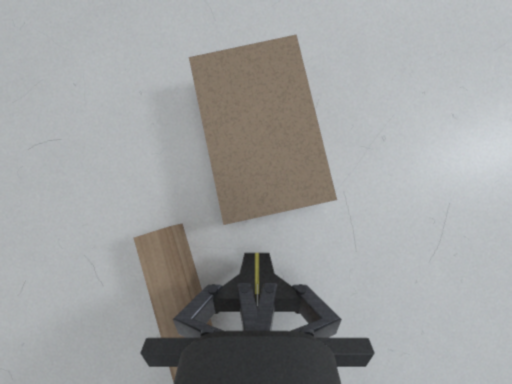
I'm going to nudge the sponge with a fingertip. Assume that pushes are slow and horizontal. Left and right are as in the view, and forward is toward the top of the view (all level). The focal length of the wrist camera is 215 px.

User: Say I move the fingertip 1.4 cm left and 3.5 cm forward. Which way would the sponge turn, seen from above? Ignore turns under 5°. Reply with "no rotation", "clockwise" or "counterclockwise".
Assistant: clockwise

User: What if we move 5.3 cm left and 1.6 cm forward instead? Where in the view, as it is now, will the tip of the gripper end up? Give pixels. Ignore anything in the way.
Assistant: (168, 231)

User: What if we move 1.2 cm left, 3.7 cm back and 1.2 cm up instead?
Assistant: (233, 337)
